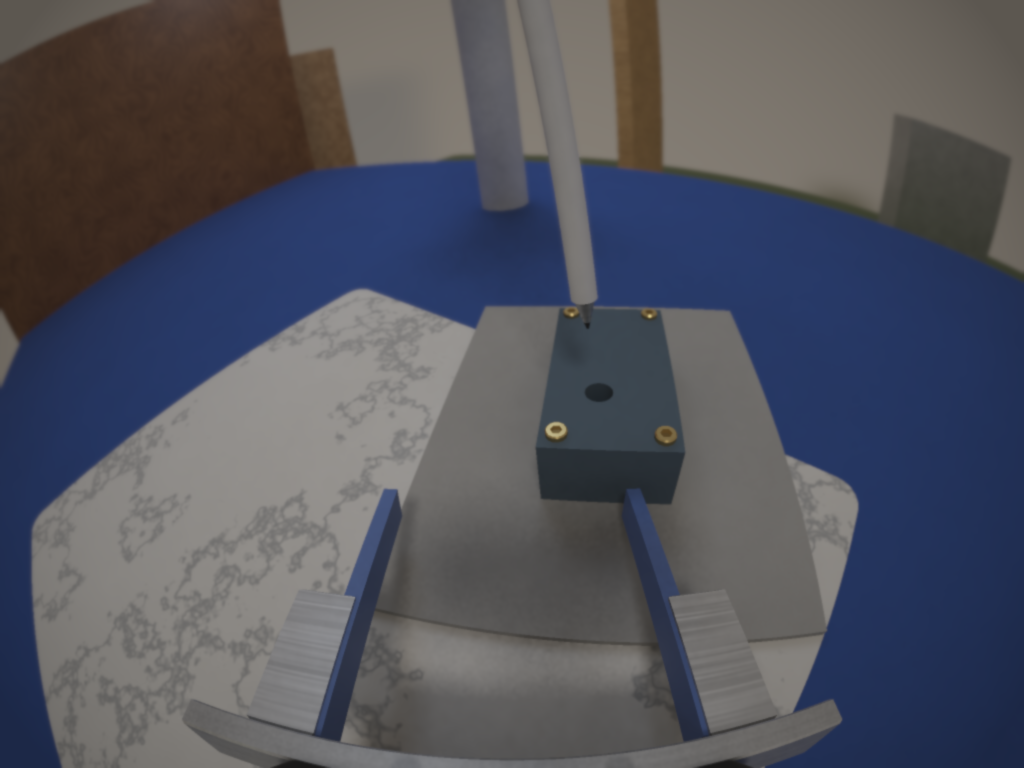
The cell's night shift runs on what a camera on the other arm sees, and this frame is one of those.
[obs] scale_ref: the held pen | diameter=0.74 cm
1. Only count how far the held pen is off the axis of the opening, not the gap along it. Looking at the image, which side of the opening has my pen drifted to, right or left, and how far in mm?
Left, 3.6 mm
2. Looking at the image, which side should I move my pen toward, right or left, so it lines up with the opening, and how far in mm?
Right, 3.6 mm
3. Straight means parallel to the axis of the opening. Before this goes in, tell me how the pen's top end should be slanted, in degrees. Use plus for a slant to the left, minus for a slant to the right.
-5°
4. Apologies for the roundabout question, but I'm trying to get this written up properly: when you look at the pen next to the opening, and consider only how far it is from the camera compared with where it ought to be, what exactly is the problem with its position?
It's too close to the camera
